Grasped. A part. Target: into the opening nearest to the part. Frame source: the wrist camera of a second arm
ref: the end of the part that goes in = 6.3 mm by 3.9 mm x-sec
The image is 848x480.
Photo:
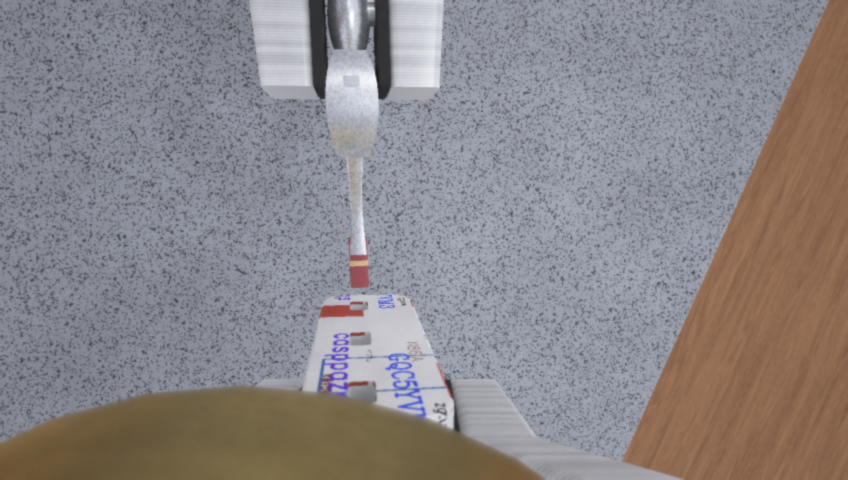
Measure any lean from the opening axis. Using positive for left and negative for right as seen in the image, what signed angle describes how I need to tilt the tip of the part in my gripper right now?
2.4°

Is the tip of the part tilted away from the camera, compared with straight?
No

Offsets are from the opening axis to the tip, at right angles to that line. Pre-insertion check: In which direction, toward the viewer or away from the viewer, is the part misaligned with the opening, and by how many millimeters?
Toward the viewer, 5 mm
